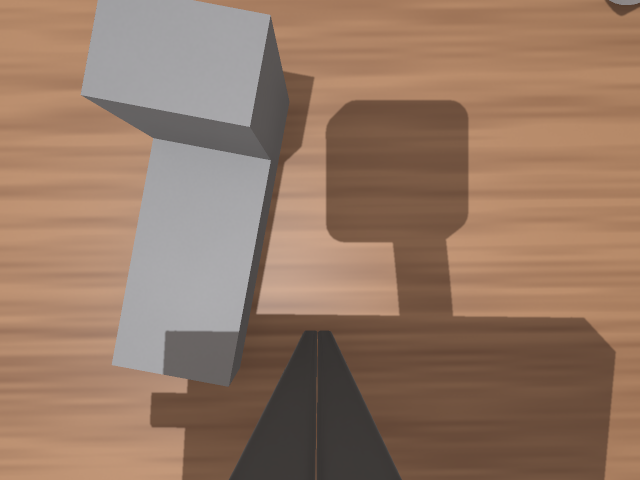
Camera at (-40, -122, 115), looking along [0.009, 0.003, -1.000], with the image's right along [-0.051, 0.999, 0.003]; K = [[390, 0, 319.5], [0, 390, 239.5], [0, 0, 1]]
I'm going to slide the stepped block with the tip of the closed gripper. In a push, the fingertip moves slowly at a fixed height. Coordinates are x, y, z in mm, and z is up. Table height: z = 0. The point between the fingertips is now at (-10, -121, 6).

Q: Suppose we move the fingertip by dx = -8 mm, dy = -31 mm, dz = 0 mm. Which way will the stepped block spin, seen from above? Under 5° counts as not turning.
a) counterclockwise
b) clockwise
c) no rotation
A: b

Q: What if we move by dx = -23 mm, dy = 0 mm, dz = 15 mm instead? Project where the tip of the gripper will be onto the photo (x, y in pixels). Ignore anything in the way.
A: (322, 263)
